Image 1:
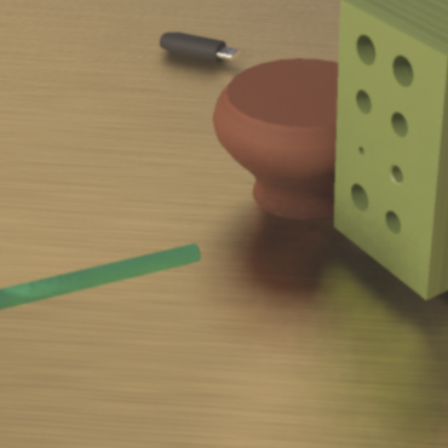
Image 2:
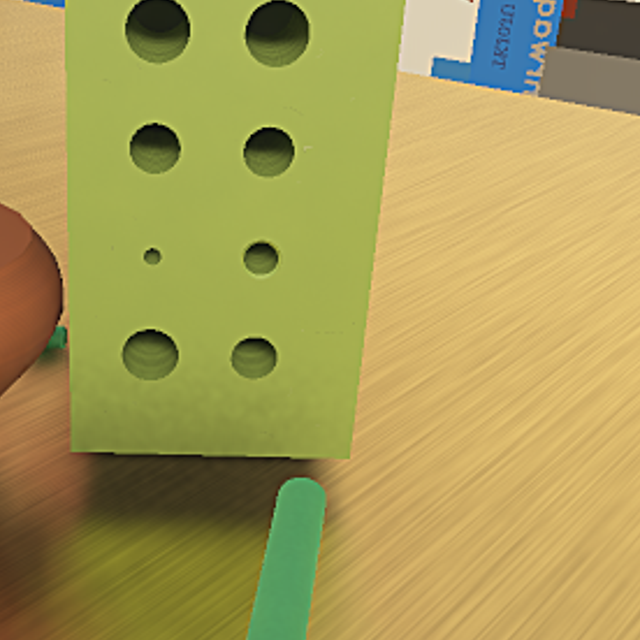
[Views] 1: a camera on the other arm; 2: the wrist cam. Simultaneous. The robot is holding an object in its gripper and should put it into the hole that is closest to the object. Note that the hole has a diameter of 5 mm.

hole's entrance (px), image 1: [396, 174]
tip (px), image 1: [198, 252]
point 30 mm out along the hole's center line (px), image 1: [306, 208]
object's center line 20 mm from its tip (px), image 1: [116, 271]
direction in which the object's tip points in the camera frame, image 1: [0.90, -0.20, 0.40]
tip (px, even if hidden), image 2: [302, 495]
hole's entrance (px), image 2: [261, 260]
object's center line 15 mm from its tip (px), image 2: [285, 586]
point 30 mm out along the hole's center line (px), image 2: [277, 348]
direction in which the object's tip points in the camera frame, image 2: [0.19, -0.47, 0.86]
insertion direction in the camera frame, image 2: [0.00, -0.48, 0.88]
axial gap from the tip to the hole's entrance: 62 mm
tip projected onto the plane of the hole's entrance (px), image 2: [260, 266]
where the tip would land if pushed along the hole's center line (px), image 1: [395, 177]
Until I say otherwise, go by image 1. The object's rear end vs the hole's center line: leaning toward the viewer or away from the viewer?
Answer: away
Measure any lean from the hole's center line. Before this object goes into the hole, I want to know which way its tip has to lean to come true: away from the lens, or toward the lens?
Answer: Away from the lens
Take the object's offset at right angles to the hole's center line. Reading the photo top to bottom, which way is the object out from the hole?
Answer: Toward the bottom
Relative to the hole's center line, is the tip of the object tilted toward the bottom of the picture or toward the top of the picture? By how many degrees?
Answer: 7° down
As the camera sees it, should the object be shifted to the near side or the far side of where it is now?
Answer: the near side
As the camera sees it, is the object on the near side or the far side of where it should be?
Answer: the far side
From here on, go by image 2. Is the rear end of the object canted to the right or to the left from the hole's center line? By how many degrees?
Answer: 11° left
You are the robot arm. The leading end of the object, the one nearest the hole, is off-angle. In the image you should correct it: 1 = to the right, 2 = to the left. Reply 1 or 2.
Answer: 2
